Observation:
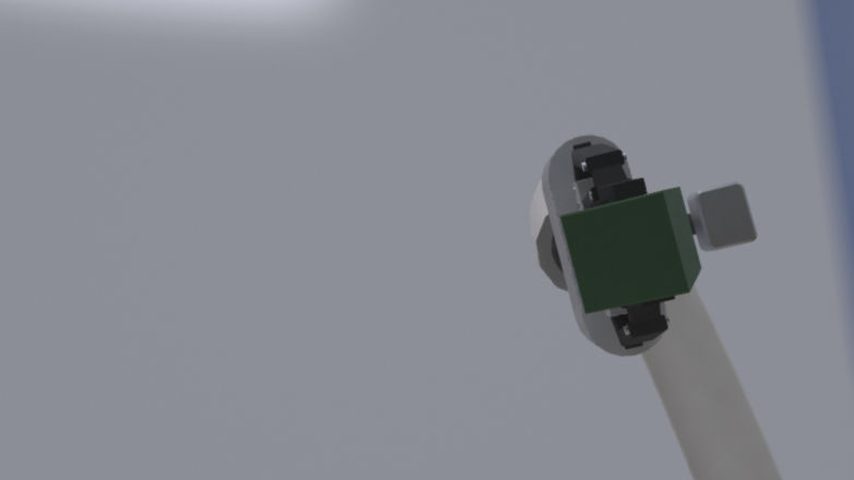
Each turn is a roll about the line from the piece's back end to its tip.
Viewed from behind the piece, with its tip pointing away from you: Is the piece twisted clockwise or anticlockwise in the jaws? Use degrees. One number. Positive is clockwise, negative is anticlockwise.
0
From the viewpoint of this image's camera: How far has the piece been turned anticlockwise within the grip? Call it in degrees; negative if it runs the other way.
0
